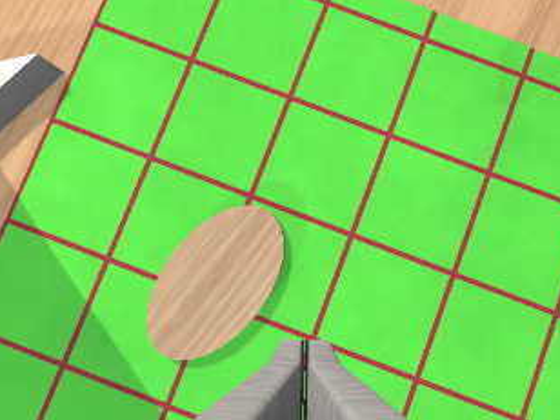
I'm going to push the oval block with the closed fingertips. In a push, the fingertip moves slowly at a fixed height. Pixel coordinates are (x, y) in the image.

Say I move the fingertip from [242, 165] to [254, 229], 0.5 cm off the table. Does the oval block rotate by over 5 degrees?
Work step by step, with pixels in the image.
In the image, it goes mostly down.
The center of mass is at [218, 280].
The push's line passes right of the center of mass.
Pushing down, right of the center of mass, turns it clockwise.
Answer: Yes
